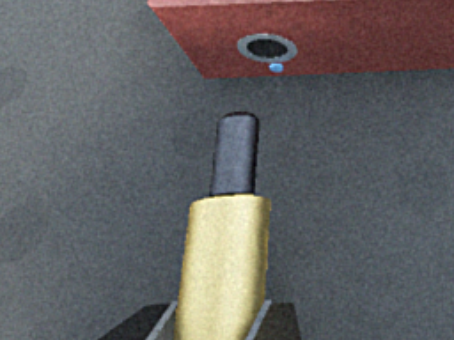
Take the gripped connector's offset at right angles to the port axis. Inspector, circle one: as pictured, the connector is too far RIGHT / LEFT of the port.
Left
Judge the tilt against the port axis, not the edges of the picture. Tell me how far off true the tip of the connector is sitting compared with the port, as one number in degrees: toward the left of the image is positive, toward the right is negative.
6°
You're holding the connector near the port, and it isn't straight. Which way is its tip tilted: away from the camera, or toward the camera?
toward
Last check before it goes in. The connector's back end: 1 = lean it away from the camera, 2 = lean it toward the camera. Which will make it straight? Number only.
2
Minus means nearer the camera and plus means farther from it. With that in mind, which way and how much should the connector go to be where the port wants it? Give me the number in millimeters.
+1.4 mm
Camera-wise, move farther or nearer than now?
Farther
